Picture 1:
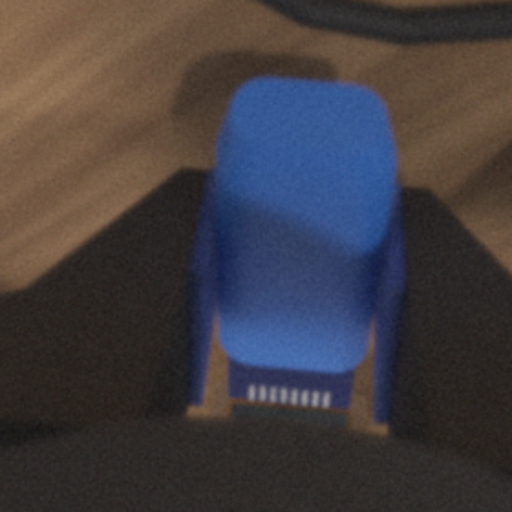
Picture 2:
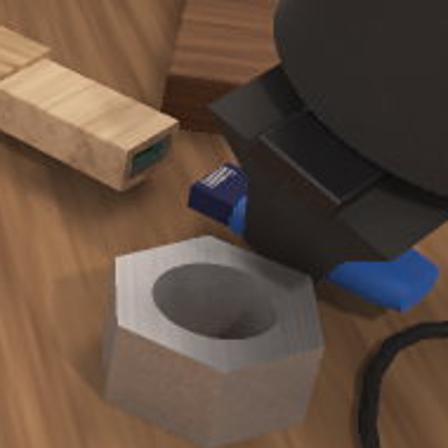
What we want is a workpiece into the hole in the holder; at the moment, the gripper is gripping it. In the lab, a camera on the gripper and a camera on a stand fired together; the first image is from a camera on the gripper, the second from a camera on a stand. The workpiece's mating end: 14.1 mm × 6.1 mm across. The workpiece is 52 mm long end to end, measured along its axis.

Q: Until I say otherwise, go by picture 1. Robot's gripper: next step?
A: It's lined up and straight, so guide it straight in.
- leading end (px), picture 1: (290, 378)
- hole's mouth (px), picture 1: (287, 434)
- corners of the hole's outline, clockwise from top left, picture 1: (231, 402), (348, 413), (346, 468), (225, 456)
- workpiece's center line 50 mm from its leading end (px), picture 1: (307, 127)
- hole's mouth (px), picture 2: (150, 156)
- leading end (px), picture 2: (207, 184)
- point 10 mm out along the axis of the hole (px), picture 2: (186, 174)
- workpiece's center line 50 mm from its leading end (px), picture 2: (411, 284)
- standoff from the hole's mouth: 15.5 mm
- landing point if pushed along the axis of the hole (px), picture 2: (150, 156)
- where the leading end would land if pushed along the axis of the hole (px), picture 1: (286, 434)
